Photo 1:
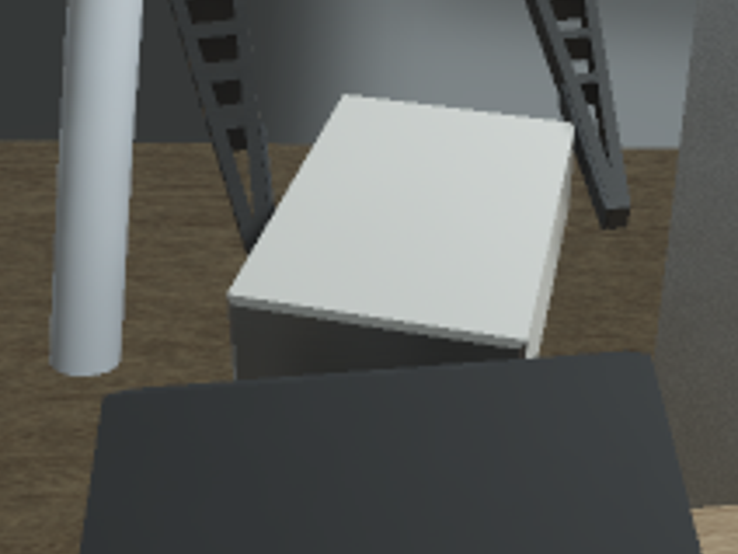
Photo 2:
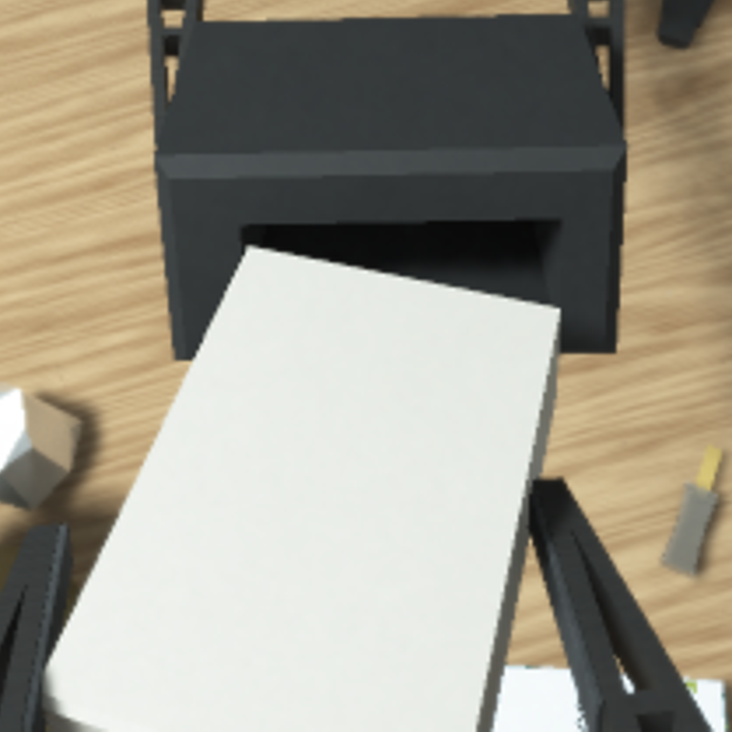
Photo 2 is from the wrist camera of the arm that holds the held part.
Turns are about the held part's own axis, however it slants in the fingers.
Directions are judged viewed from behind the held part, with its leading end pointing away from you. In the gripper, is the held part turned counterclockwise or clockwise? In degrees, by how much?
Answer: 4° counterclockwise

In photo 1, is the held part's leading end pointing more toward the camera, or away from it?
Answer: Toward
